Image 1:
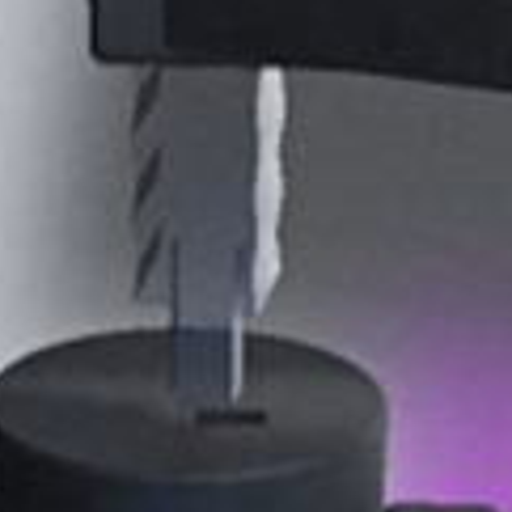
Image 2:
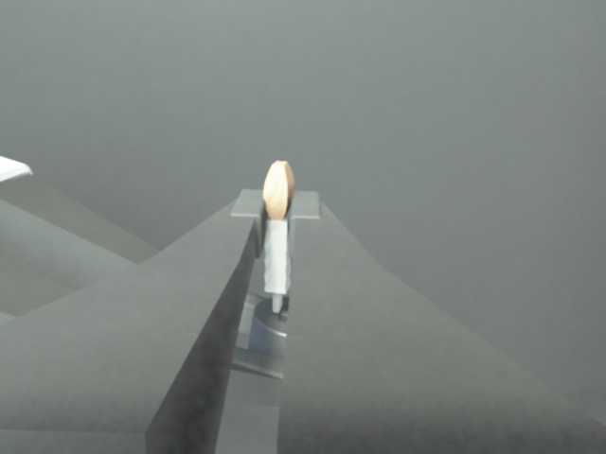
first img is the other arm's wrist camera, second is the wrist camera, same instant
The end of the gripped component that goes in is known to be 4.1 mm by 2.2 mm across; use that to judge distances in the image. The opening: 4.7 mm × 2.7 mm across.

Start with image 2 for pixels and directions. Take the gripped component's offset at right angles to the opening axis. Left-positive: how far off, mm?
2.3 mm
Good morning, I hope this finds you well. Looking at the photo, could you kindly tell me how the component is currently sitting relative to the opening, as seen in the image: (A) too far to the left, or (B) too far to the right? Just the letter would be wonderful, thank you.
A
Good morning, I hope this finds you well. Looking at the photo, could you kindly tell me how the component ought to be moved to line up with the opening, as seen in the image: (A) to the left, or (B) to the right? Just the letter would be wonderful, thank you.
B
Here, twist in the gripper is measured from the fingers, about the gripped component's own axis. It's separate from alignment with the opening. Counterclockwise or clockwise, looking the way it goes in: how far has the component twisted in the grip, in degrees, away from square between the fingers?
clockwise, 10 degrees
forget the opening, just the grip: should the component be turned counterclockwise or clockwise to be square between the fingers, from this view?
counterclockwise
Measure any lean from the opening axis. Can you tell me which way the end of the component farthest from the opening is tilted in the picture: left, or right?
Left
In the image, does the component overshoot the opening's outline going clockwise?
Yes.
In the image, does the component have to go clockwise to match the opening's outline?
No.
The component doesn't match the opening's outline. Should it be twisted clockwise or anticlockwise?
anticlockwise
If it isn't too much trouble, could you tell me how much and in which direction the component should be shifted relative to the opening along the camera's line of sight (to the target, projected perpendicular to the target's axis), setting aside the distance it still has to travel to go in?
1.4 mm toward the camera
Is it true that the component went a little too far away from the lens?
Yes
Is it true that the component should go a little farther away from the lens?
No
